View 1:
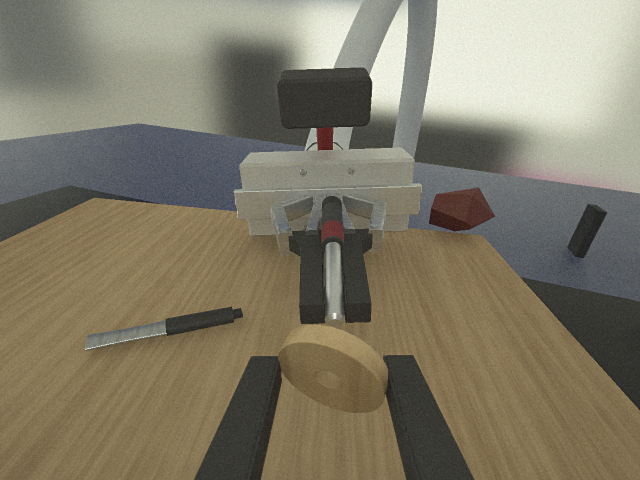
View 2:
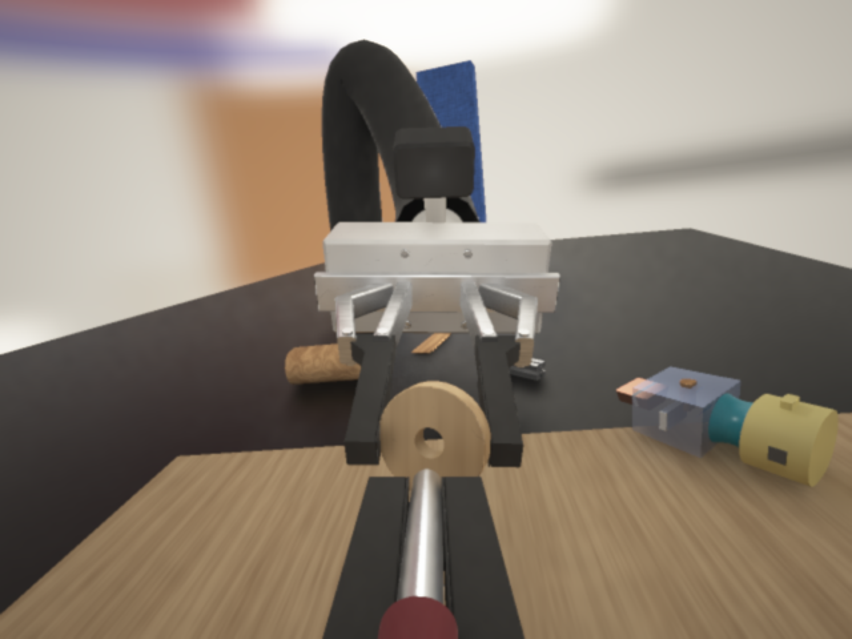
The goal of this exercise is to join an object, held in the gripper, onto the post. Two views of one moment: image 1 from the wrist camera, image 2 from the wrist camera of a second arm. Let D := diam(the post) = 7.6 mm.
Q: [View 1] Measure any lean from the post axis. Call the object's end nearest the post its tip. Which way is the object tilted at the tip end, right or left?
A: Right

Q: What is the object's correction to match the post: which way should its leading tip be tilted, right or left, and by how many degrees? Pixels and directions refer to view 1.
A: Left, 20.0 degrees

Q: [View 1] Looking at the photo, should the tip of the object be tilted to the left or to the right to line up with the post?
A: To the left.

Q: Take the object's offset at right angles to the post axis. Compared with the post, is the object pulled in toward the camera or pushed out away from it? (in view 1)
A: Pulled in
